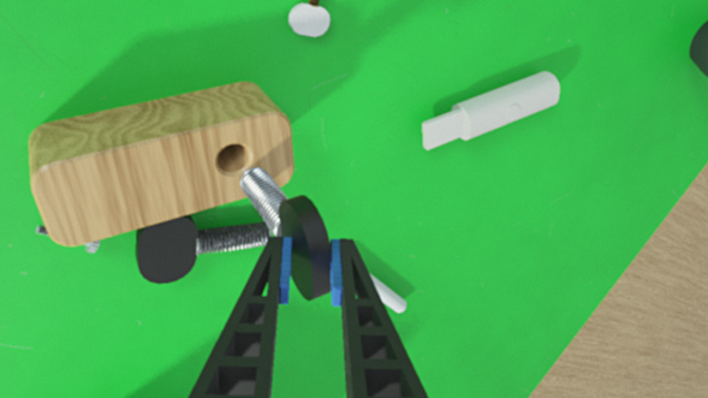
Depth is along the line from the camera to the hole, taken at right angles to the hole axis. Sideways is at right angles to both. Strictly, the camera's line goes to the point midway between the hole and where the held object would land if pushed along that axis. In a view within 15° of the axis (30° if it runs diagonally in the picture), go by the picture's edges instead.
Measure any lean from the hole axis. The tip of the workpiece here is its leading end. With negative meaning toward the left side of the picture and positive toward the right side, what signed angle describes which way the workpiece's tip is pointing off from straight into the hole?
-2°
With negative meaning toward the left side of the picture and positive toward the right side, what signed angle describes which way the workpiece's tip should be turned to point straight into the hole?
+2°
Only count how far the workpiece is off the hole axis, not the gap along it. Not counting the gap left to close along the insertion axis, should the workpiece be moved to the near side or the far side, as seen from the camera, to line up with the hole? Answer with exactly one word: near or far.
near
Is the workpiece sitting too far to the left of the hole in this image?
No
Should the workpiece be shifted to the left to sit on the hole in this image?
Yes
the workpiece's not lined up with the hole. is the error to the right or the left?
to the right
